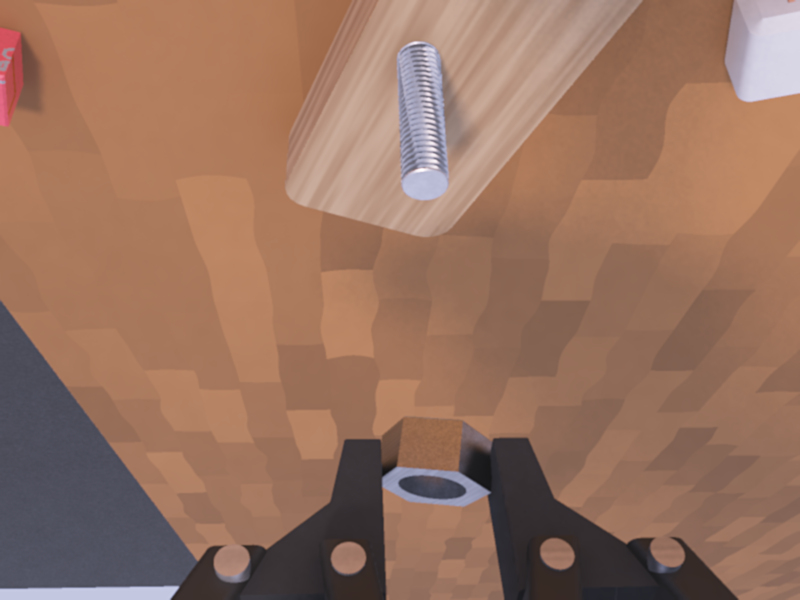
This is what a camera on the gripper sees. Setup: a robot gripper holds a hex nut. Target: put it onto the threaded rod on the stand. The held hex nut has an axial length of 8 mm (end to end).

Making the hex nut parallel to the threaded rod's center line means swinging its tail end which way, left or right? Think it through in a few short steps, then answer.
Leading end at (437, 437)
10 mm back along its center line: (431, 496)
If it were straight, that would be at (440, 497)
The difference has a component of 9.6 px left
At about 6.37 px/mm, that's 9.6 / 6.37 = 1.5 mm
Its tail end leans asin(1.5 / 10) = 9° that way, so its leading end points right
=> Right
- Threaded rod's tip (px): (425, 185)
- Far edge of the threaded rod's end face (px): (426, 200)
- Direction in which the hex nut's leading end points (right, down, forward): [0.13, -0.84, 0.53]
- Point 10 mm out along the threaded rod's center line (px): (427, 224)
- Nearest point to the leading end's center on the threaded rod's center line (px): (438, 438)
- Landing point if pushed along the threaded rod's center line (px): (424, 184)
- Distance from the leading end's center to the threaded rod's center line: 0.4 mm
